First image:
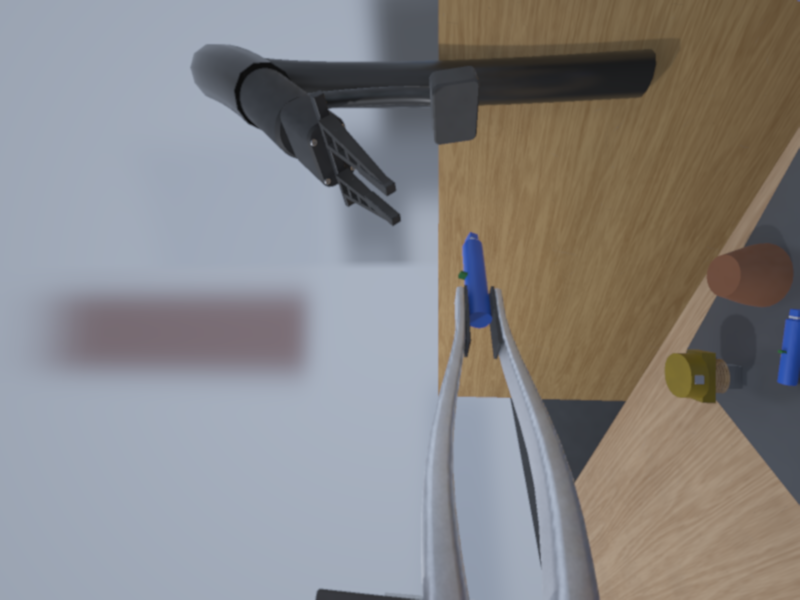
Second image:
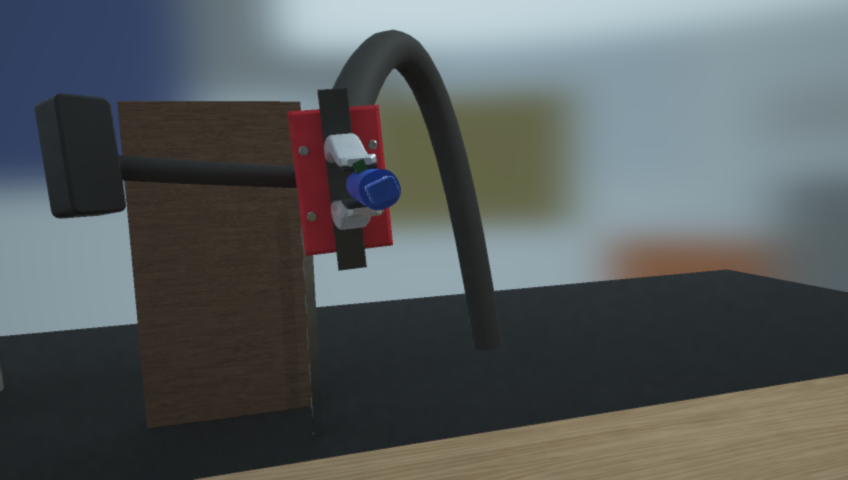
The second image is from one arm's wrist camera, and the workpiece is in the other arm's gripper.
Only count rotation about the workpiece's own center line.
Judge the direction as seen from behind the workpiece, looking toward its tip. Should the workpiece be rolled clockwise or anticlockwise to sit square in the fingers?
anticlockwise

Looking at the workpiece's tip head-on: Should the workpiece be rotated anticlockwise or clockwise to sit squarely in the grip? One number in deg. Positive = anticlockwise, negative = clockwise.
-19

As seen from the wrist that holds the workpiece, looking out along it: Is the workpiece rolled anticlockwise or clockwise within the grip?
clockwise

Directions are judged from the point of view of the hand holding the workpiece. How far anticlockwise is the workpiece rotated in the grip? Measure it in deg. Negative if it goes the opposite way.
-19
